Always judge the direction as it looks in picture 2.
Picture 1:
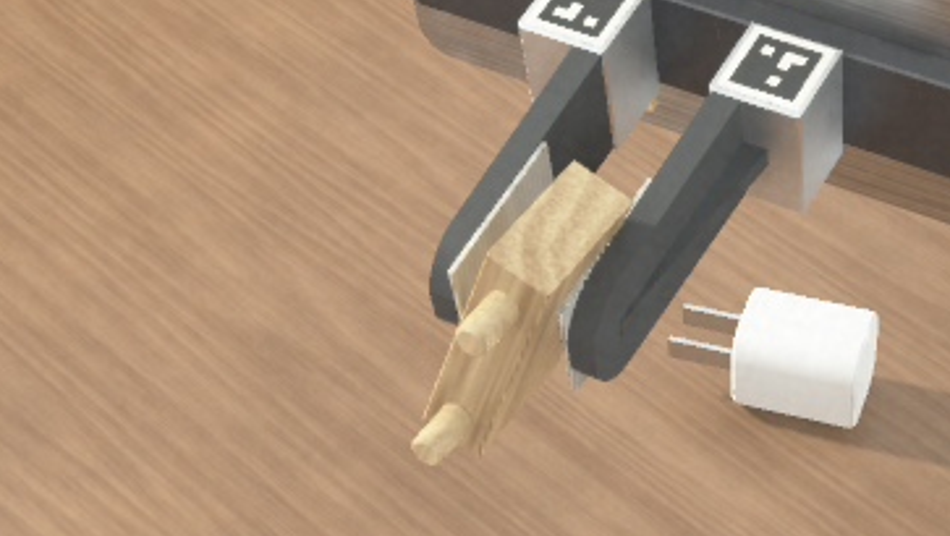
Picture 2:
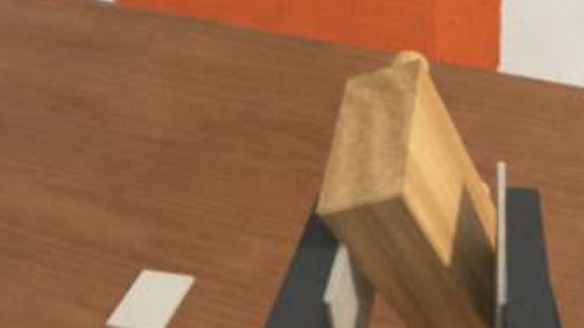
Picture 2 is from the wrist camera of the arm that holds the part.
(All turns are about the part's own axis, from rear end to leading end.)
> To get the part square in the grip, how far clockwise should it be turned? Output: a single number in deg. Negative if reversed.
20

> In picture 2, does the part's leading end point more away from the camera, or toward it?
away

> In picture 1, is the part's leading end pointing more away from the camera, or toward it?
toward
